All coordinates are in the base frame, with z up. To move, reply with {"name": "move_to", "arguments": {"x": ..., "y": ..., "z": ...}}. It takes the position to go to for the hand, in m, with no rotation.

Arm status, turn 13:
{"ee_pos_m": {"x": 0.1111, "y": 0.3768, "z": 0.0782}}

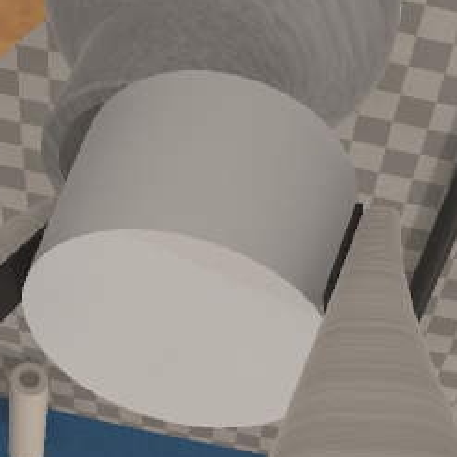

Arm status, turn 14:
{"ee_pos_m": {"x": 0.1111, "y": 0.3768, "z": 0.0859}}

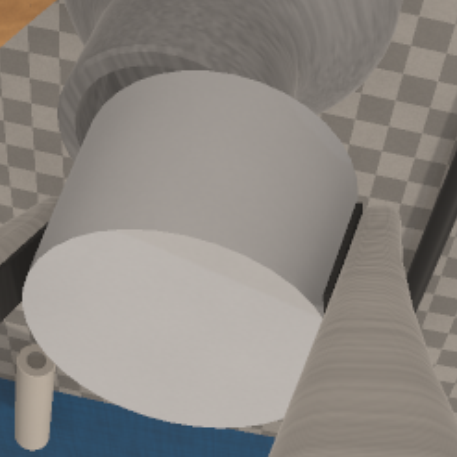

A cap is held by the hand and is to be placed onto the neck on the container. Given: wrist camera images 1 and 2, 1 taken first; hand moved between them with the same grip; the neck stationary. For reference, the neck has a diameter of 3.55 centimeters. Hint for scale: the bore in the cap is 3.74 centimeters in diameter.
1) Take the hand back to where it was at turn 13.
{"name": "move_to", "arguments": {"x": 0.1111, "y": 0.3768, "z": 0.0782}}

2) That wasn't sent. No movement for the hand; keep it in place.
{"name": "move_to", "arguments": {"x": 0.1111, "y": 0.3768, "z": 0.0859}}
